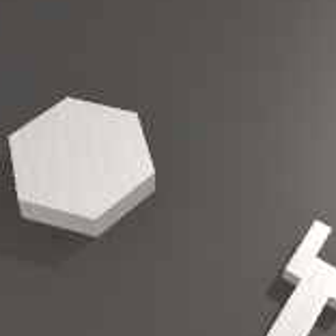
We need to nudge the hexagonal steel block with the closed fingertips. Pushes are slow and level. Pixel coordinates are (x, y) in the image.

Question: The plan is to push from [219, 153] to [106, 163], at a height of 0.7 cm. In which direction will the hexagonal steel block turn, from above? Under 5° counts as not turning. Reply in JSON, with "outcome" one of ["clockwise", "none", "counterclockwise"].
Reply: {"outcome": "none"}
